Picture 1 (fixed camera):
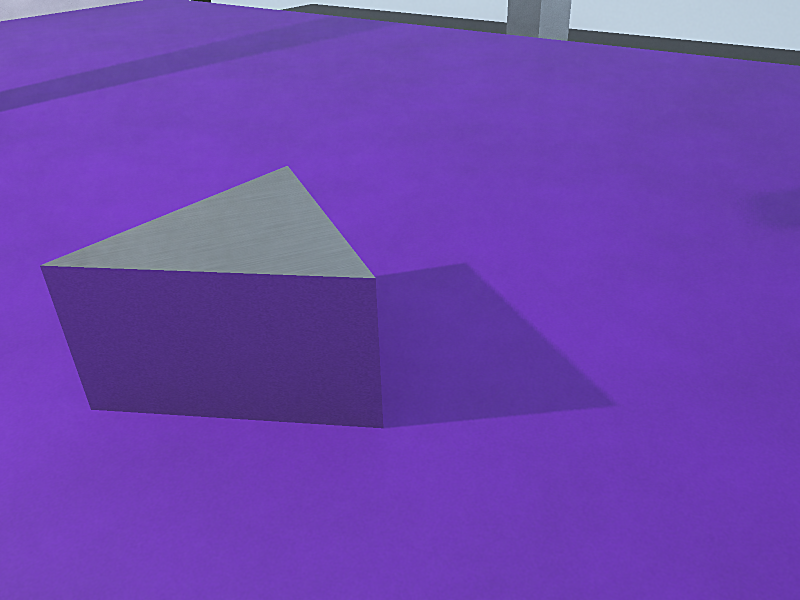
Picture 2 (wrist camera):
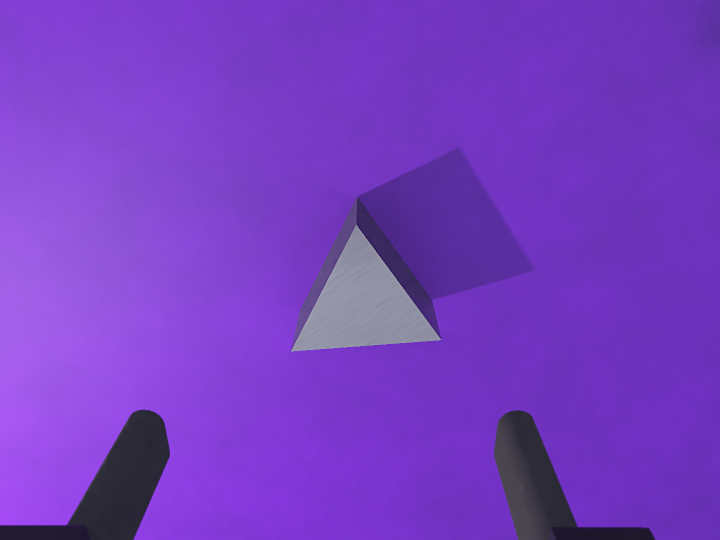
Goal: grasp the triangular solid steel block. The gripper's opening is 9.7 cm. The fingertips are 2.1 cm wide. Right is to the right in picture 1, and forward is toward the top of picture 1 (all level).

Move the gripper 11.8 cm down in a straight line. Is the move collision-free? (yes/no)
yes
